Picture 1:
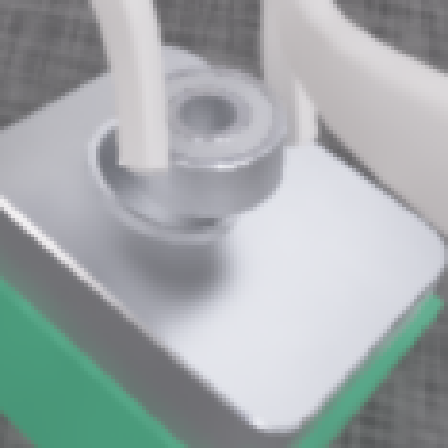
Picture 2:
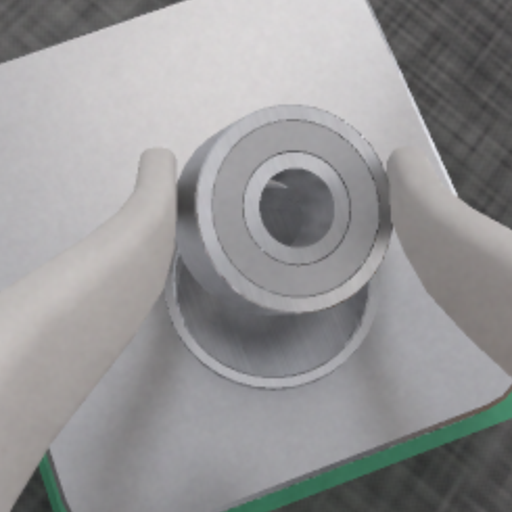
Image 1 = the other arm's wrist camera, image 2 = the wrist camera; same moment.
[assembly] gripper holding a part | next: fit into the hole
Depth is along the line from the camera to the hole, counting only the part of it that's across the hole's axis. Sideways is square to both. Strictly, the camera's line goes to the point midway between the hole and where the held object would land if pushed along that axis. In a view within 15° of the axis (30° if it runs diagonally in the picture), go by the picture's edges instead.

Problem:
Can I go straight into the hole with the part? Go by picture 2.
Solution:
No. Swing the part's back end 16 degrees left and 9 degrees up in the image, pivoting on its leading end. Move the part 1.1 mm right and 8.2 mm down in the image. Then slide it straight in.

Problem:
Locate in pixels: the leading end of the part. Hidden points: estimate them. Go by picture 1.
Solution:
[207, 163]

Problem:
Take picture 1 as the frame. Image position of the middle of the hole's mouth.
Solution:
[168, 170]

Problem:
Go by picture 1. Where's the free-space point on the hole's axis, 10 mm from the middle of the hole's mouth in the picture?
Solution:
[183, 138]

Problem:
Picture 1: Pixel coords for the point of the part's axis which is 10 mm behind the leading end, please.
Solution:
[207, 128]

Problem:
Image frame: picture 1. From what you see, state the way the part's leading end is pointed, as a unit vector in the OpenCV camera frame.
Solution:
[0.08, 0.80, 0.59]

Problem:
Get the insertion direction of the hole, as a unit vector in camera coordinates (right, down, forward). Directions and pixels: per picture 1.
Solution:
[-0.24, 0.77, 0.59]

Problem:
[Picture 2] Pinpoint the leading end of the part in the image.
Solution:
[267, 216]

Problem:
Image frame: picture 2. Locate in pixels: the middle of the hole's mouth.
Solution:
[271, 278]

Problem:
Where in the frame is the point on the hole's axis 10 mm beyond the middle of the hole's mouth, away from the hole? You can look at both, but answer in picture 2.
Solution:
[274, 265]

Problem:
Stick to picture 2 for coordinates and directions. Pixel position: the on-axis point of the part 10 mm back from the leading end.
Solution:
[287, 210]

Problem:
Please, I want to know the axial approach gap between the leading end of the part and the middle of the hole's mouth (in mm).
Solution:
10.1 mm

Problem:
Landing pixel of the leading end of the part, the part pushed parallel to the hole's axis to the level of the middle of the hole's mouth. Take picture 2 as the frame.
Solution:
[264, 231]

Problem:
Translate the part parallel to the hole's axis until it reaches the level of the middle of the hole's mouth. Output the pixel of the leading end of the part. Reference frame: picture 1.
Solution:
[192, 196]
